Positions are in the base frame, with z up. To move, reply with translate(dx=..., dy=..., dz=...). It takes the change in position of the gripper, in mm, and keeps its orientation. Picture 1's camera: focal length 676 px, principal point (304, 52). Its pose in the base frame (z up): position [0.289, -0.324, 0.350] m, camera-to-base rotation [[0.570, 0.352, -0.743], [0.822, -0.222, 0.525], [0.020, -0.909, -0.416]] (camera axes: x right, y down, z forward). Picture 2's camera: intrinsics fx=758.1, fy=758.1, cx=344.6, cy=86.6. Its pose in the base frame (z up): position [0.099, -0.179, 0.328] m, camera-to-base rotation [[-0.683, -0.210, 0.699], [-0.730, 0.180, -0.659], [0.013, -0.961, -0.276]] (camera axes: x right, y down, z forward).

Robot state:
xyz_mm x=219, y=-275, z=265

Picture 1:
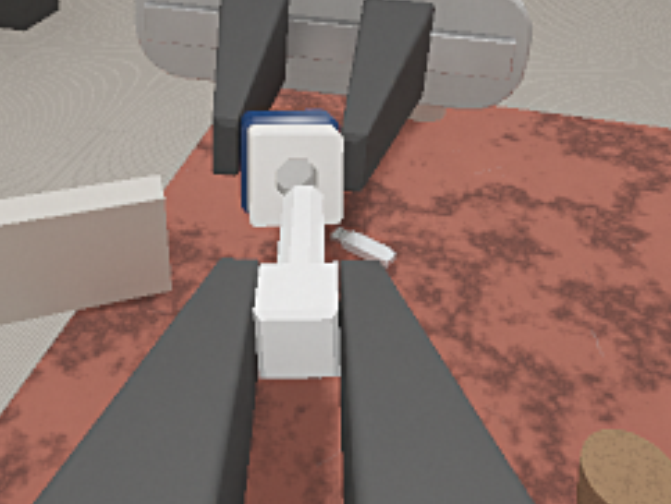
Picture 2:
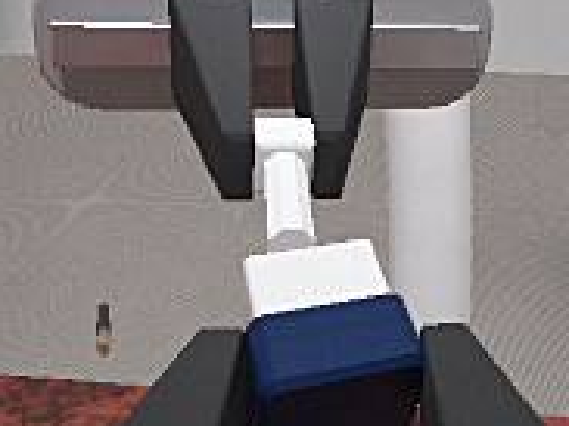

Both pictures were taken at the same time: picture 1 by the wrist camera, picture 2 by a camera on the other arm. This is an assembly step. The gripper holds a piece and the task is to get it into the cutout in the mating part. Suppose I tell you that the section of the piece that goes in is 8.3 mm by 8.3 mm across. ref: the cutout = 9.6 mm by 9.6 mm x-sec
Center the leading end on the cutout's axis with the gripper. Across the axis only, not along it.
translate(dx=-1, dy=0, dz=2)
